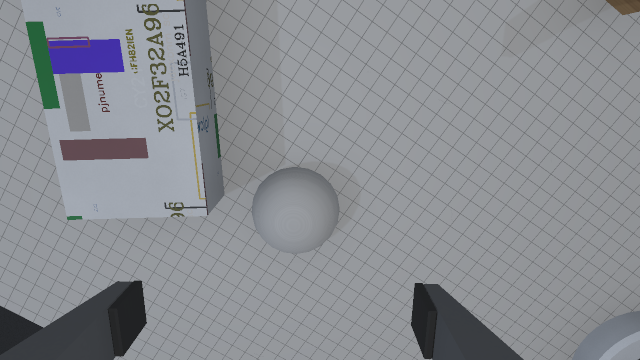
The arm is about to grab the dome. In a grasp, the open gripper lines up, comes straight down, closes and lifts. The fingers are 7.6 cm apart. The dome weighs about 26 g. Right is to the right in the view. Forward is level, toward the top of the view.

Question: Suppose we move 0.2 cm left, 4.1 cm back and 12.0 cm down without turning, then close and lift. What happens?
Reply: It slips out as the fingers close.

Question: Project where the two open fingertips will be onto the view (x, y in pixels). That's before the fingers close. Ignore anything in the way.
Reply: (235, 250) and (357, 251)
